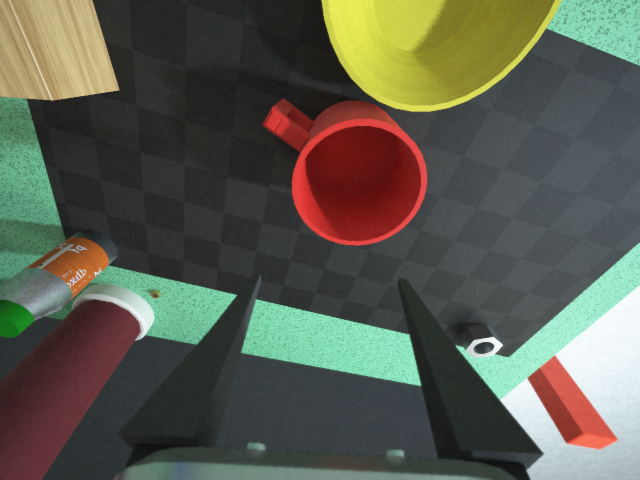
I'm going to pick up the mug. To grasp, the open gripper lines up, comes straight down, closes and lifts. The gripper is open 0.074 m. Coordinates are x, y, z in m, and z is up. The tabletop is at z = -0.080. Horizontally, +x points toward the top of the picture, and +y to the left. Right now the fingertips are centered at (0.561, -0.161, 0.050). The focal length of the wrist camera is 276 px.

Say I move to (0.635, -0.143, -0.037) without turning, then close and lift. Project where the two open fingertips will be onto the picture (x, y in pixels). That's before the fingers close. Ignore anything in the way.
(249, 103) and (361, 104)

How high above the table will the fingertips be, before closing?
0.043 m

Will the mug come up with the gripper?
No

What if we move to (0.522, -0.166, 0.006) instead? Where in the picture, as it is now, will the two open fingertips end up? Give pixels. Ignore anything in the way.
(286, 277) and (385, 280)

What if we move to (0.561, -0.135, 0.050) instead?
(214, 276) and (350, 279)
